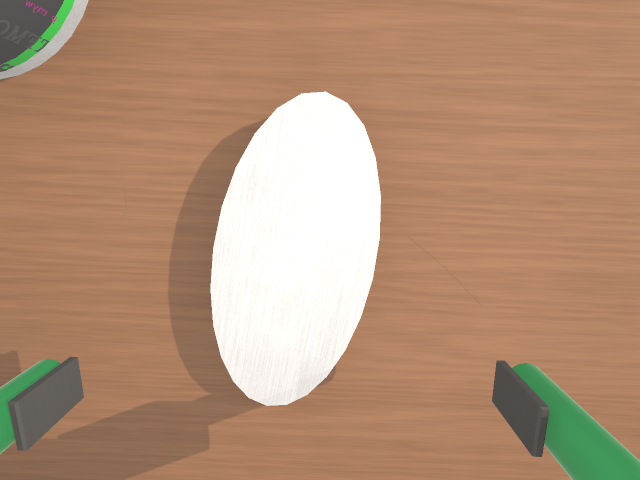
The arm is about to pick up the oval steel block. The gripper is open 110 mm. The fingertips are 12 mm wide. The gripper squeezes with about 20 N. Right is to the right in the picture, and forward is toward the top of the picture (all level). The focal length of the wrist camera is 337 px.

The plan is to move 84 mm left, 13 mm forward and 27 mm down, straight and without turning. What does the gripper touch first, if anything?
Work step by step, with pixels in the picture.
Path of the gripper's tip: [286, 378] to [49, 293]
Height above the table: 38 mm to 10 mm
After 72 mm, a finger hits the oval steel block at [257, 325].
Answer: The oval steel block
